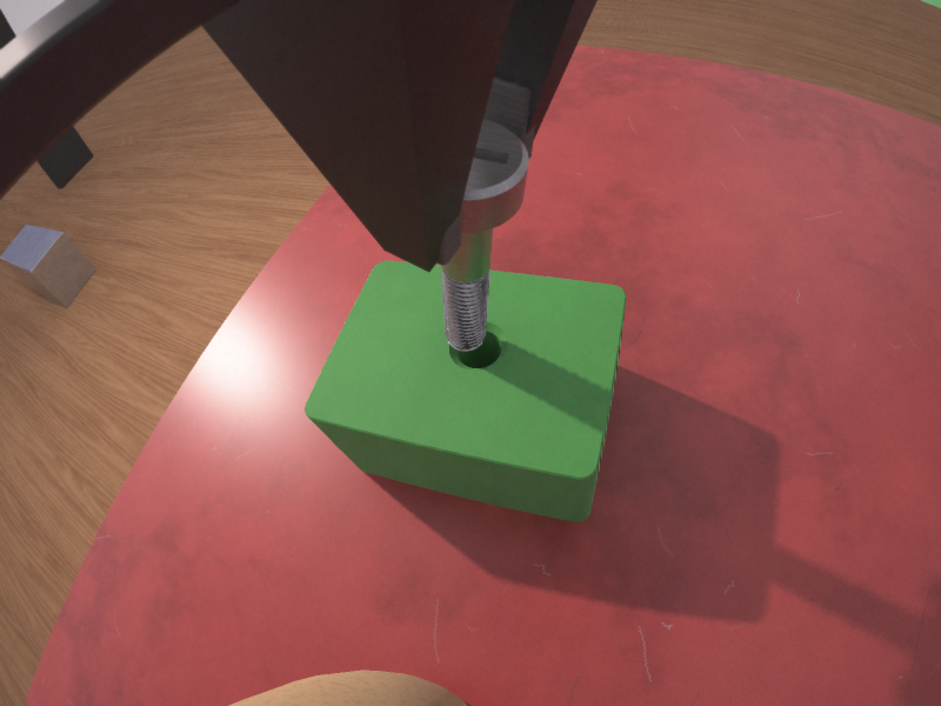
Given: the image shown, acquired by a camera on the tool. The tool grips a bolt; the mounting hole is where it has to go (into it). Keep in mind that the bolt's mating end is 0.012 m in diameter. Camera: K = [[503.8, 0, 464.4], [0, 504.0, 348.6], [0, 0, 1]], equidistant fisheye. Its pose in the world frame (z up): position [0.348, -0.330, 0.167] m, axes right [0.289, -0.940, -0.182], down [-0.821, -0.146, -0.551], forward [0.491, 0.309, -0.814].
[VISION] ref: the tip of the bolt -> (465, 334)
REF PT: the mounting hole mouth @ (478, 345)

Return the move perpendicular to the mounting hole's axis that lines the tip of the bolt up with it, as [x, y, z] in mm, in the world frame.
[-1.1, -3.7, 0.0]

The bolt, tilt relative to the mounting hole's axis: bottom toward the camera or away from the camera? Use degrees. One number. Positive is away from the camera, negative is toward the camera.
10

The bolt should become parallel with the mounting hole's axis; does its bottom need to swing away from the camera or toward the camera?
toward

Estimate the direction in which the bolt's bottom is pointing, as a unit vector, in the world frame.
[0.07, 0.21, -0.97]

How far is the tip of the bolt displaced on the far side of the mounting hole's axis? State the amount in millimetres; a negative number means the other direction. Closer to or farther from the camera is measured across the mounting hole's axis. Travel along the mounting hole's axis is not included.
2.8

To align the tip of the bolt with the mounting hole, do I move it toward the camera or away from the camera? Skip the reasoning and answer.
toward

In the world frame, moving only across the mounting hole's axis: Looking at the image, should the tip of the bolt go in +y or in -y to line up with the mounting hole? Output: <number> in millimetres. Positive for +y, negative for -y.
-3.7

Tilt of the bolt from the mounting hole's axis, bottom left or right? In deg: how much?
8° left

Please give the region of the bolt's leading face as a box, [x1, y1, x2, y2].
[445, 317, 484, 352]

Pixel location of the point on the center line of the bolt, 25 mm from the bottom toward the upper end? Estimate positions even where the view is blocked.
(465, 287)

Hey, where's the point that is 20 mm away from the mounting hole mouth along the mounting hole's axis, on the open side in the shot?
(466, 303)

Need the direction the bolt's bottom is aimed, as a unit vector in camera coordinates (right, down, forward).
[0.00, 0.45, 0.90]

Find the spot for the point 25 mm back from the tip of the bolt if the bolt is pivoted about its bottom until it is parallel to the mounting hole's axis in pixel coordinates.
(447, 278)

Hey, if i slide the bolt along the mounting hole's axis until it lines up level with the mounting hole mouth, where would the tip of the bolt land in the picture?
(467, 340)

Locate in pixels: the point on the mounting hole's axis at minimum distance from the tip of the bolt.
(476, 339)
